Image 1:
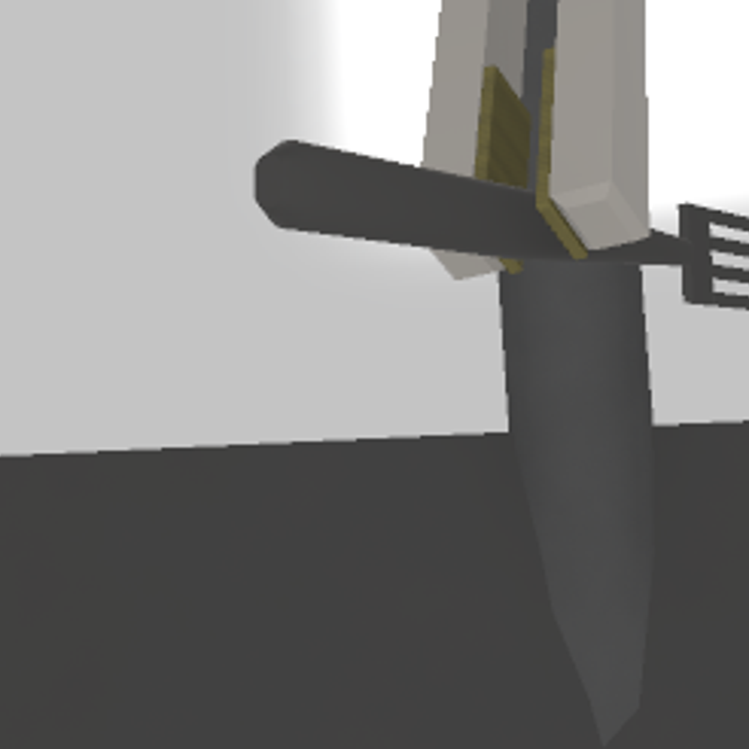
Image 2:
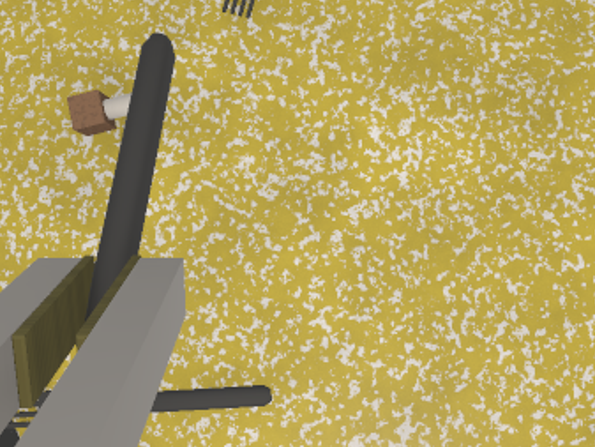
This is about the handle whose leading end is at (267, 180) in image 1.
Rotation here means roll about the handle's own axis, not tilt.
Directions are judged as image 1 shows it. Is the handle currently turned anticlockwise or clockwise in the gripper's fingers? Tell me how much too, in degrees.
clockwise, 9 degrees
